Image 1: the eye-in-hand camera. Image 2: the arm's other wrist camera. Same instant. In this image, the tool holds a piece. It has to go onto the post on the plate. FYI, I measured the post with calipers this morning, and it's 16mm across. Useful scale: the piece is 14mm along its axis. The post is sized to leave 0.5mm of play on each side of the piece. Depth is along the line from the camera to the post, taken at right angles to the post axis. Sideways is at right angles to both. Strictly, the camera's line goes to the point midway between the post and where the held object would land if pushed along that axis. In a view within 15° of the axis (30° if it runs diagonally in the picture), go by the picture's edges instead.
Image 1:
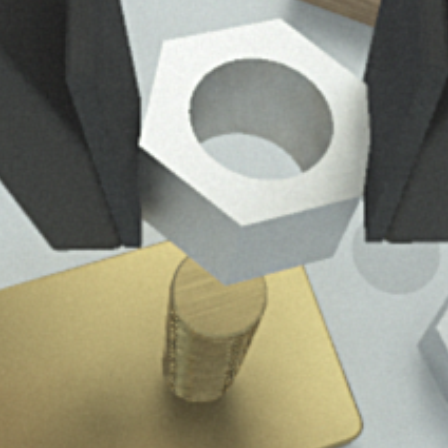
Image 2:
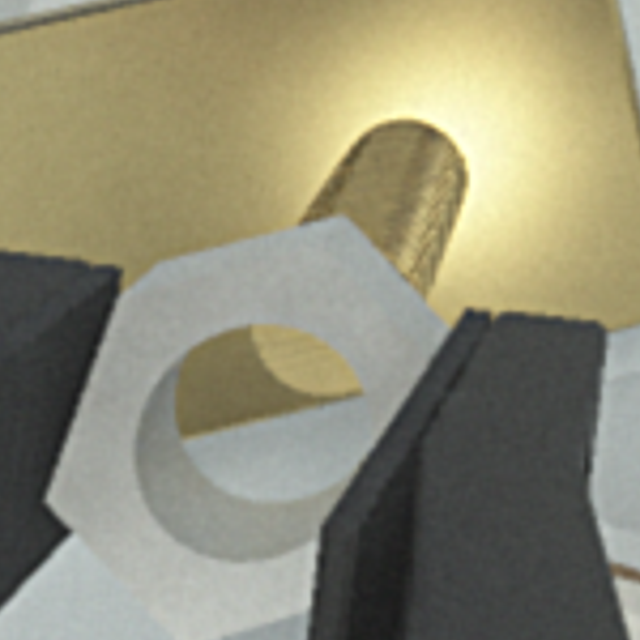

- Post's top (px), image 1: (219, 290)
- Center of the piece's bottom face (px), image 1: (243, 188)
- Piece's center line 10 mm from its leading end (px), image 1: (256, 138)
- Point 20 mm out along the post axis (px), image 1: (233, 238)
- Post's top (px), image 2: (331, 321)
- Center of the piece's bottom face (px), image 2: (283, 393)
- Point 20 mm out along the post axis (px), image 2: (285, 409)
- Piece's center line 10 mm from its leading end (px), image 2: (262, 428)
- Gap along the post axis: 2.63 cm
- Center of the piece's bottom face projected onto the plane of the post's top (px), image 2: (343, 279)
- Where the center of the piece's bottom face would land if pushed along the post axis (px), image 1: (223, 265)

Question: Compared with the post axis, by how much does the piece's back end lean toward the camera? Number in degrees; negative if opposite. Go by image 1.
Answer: -9

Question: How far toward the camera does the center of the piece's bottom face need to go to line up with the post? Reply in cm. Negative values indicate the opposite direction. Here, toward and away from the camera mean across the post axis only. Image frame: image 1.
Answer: +0.42

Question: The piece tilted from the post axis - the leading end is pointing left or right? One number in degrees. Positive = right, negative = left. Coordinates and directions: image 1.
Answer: 0

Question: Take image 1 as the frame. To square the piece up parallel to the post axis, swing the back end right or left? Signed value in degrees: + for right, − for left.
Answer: 0
